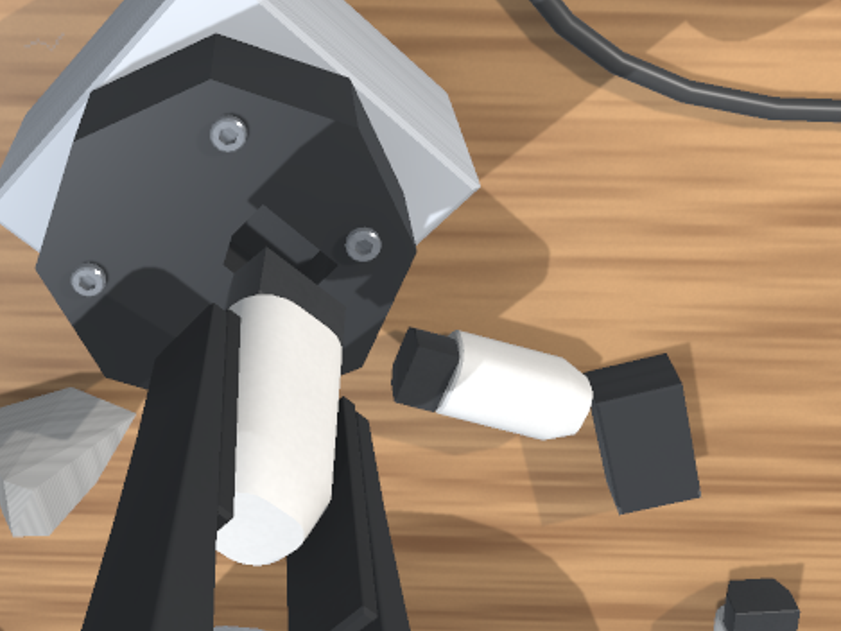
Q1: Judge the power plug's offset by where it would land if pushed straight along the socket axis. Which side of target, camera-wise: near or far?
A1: Near.

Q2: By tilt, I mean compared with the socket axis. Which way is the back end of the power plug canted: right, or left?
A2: It's canted left.

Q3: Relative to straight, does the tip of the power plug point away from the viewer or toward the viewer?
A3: toward

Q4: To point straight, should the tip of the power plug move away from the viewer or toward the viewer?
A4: away
